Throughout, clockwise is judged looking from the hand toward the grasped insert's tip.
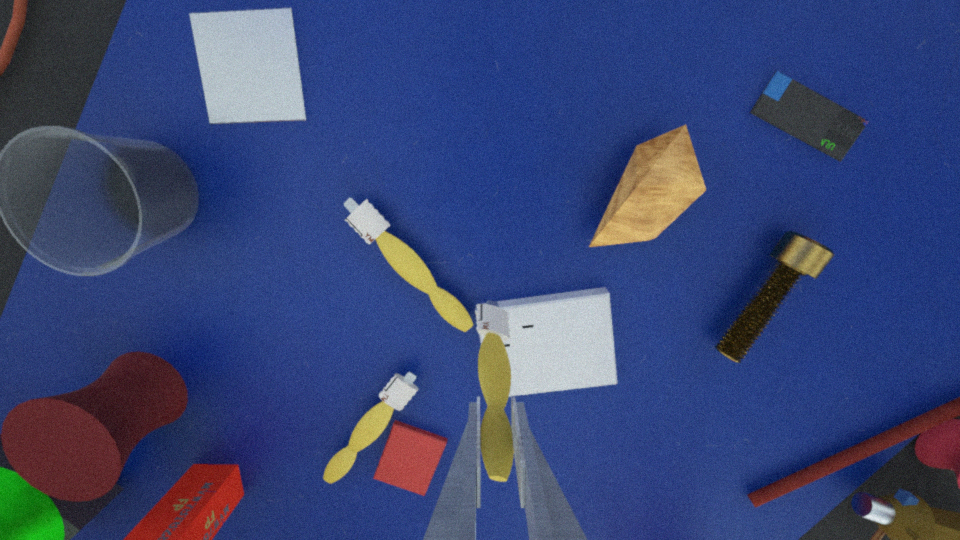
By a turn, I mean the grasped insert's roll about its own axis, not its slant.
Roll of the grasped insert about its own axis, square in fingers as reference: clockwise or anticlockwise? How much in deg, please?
21° clockwise
